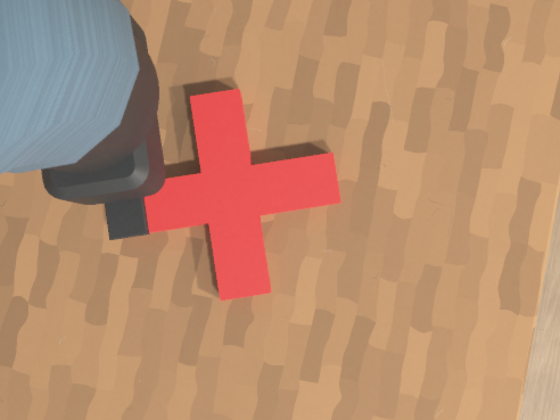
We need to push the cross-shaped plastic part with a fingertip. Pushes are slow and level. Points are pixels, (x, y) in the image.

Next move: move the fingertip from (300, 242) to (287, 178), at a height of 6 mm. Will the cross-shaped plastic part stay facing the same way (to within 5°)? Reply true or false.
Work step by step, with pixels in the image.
In the image, it goes mostly up.
The center of mass is at (231, 194).
The push's line passes right of the center of mass.
Pushing up, right of the center of mass, turns it counterclockwise.
Answer: false
